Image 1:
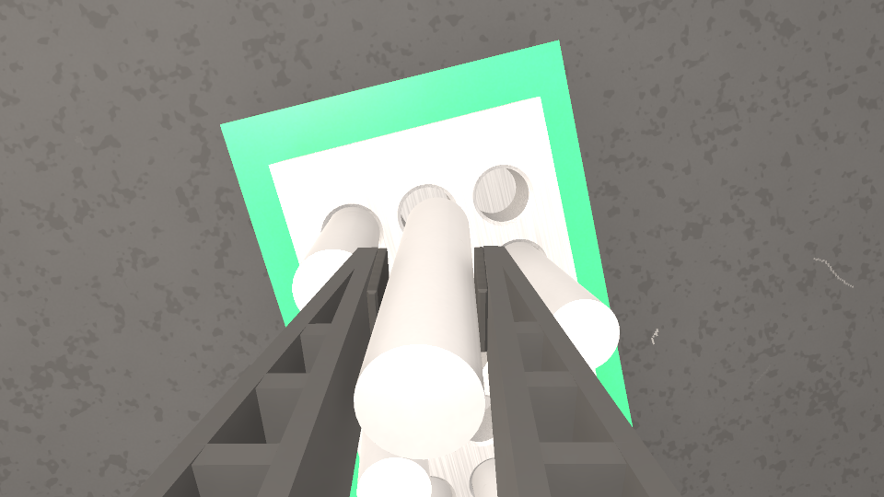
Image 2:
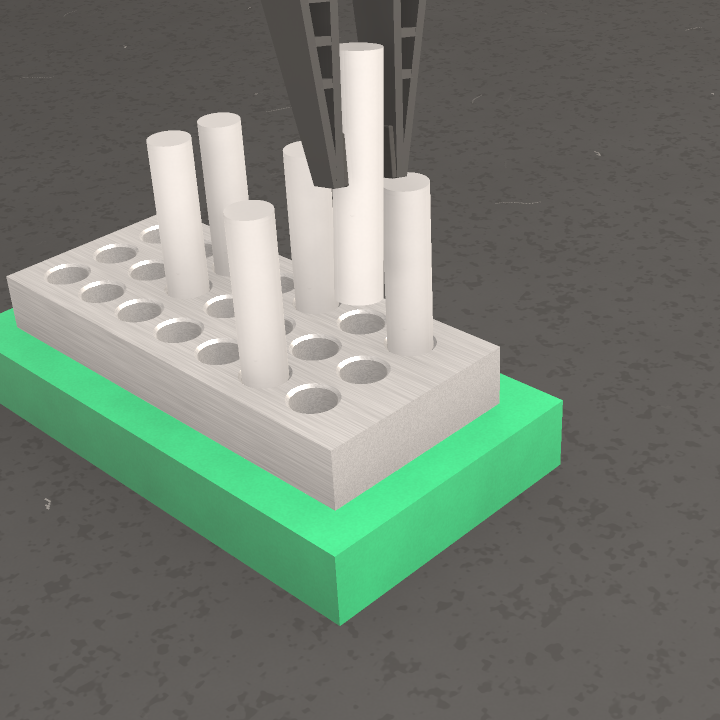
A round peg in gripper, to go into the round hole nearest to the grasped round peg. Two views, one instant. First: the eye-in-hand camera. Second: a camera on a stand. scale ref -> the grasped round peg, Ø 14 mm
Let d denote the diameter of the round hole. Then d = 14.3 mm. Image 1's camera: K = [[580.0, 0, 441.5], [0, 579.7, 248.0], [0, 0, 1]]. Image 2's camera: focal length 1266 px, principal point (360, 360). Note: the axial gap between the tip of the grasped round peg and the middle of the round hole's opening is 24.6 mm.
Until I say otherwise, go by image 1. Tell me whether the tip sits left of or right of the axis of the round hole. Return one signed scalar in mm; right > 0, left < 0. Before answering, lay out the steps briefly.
Tip at (437, 228), round hole at (428, 214)
Gap along the axis ≈ 24.6 mm
Pushed straight in, it lands at (429, 212)
Its miss has a component of 1.7 px right
Scale that way ≈ 3.8 px/mm
Offset = 1.7 / 3.8 = 0.4 mm
Answer: 0.4
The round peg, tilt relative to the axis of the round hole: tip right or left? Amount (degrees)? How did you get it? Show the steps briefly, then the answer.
Tip at (437, 228)
50 mm back along its center line: (427, 324)
If it were straight, that would be at (467, 289)
The difference has a component of 39.1 px left
At about 7.22 px/mm, that's 39.1 / 7.22 = 5.4 mm
Its back end leans asin(5.4 / 50) = 6° that way, so its tip points right
Answer: 6° right
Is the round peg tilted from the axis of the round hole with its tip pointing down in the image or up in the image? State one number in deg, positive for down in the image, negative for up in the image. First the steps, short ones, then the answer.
Tip at (437, 228)
50 mm back along its center line: (427, 324)
If it were straight, that would be at (467, 289)
The difference has a component of 34.8 px down in the image
At about 6.95 px/mm, that's 34.8 / 6.95 = 5.0 mm
Its back end leans asin(5.0 / 50) = 6° that way, so its tip points up in the image
Answer: -6
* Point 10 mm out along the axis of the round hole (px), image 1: (430, 220)
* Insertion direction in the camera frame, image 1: [-0.09, -0.20, 0.98]
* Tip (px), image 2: (359, 297)
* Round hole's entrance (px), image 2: (363, 369)
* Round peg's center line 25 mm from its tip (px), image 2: (358, 211)
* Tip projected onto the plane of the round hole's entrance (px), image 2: (363, 370)
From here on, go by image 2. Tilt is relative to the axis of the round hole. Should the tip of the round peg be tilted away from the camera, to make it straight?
Yes
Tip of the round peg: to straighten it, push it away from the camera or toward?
Away
